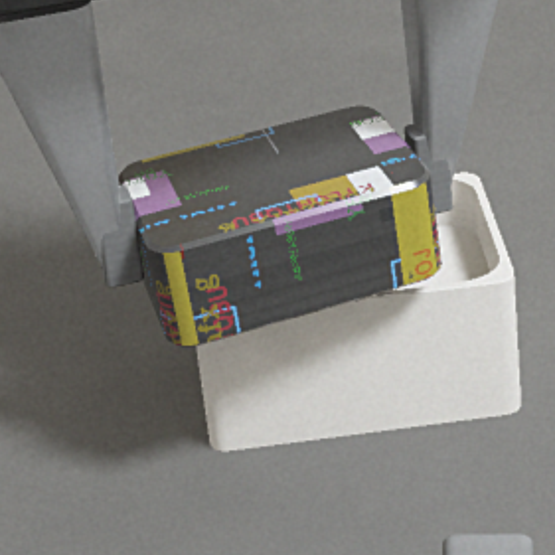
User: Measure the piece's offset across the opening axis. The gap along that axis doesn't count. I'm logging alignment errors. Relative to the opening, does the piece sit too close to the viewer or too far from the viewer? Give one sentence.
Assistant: It sits too close to the viewer.

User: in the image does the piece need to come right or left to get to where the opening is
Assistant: right

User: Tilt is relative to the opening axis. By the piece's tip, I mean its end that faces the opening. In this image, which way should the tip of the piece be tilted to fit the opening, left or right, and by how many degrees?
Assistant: Left, 3 degrees

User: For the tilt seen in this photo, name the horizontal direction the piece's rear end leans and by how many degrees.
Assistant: Left, 3°

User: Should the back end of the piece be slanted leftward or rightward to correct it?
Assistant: It should be slanted rightward.

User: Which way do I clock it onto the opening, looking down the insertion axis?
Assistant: Clockwise

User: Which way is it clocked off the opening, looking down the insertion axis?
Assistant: Counterclockwise
